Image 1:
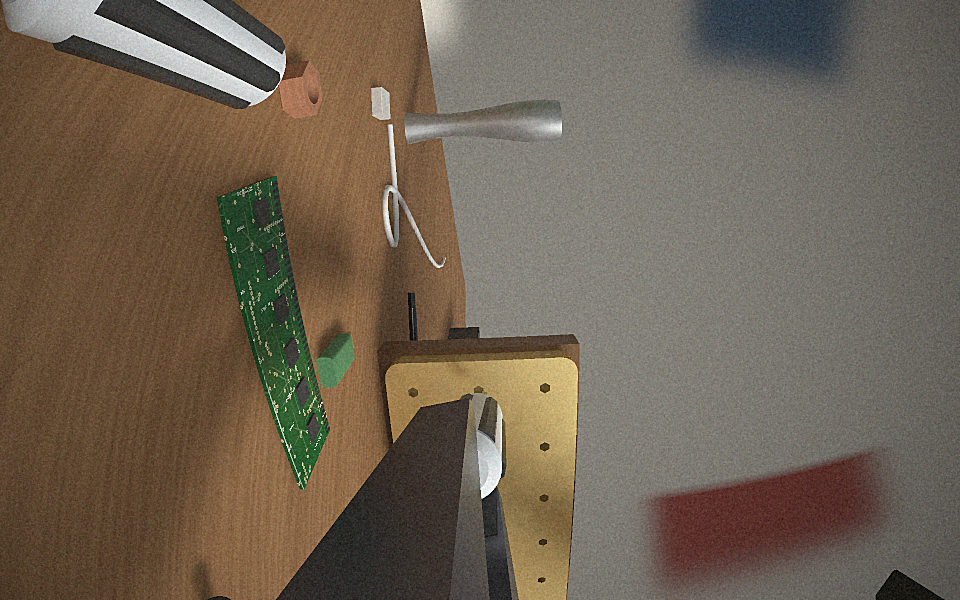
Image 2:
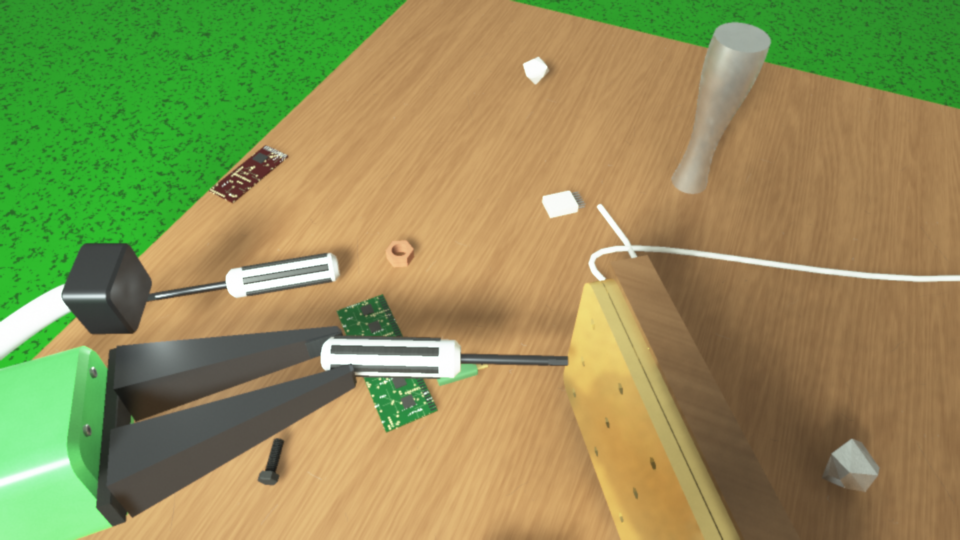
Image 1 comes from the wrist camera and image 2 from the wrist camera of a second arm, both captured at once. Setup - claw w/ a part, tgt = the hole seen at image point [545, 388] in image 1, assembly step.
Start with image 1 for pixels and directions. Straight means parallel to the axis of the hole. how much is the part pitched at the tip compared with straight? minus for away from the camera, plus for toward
-15°
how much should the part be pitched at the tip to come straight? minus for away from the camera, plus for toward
+15°
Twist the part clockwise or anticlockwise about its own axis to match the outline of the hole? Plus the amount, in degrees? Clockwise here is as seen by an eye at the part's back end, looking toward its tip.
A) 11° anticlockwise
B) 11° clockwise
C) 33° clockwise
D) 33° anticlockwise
B
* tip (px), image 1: (483, 396)
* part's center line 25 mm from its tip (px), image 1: (481, 404)
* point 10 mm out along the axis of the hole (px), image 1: (547, 395)
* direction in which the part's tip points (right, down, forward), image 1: [0.05, 0.07, 1.00]
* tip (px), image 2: (568, 361)
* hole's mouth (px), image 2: (593, 324)
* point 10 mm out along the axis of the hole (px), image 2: (572, 328)
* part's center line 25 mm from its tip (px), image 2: (517, 359)
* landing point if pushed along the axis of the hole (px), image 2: (583, 357)
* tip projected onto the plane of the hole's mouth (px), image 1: (483, 389)
